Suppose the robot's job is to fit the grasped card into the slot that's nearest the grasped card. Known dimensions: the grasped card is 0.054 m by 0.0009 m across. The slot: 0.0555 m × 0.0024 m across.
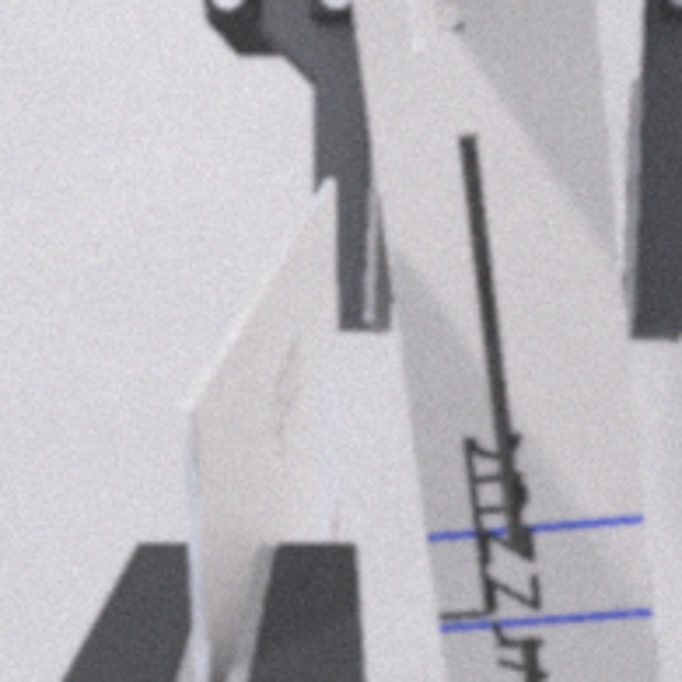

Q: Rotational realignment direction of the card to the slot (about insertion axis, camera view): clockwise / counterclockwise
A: counterclockwise
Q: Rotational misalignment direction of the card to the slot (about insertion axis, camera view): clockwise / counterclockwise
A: clockwise
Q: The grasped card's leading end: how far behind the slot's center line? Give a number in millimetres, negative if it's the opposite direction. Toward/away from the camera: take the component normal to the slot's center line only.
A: +8.7
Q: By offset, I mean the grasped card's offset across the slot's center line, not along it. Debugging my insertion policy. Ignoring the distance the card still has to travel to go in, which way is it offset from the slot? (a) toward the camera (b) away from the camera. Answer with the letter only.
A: b
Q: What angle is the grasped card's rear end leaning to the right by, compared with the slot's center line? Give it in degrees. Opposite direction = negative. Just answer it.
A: +2
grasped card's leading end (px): [335, 395]
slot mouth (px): [493, 351]
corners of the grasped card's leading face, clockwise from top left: [327, 189], [335, 189], [341, 584], [334, 584]
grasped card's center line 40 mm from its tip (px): [293, 520]
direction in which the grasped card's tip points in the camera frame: [0.08, -0.31, 0.95]
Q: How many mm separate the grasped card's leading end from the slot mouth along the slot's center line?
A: Hard to tell from nearly end-on: roughly 0 to 14 mm. A look from the side would help.
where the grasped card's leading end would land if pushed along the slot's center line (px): [345, 374]
